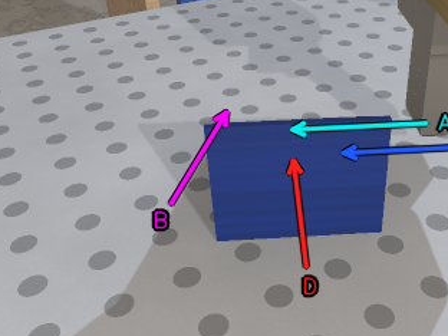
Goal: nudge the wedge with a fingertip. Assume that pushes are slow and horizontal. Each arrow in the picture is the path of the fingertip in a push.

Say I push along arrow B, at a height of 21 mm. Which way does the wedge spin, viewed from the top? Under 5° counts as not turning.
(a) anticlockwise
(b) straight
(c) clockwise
c

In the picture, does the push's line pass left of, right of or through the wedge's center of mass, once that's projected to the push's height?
Left of it

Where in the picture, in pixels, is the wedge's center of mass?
(293, 156)

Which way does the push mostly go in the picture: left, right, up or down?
up
